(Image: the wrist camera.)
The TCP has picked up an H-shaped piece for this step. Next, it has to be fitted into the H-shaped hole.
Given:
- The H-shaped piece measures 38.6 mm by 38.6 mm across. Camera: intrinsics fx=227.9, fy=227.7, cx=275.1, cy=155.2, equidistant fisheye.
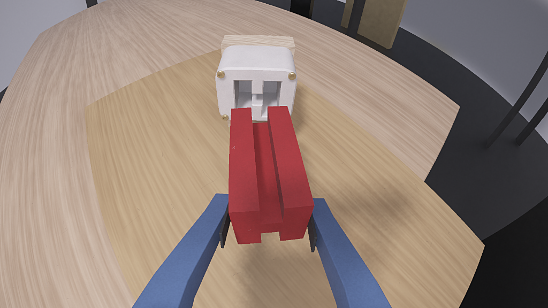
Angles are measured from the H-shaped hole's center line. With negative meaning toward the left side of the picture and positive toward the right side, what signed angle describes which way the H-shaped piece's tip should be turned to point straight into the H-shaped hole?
+4°
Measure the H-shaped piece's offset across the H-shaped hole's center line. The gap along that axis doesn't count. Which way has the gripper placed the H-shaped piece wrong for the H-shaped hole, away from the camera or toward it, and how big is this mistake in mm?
Toward the camera, 6.6 mm.
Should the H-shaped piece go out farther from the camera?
Yes
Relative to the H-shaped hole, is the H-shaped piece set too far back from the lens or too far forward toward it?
Too far forward toward the lens, 6.6 mm.
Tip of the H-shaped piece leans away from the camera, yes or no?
Yes
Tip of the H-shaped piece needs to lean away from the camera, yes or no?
No
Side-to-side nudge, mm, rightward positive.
-2.7 mm
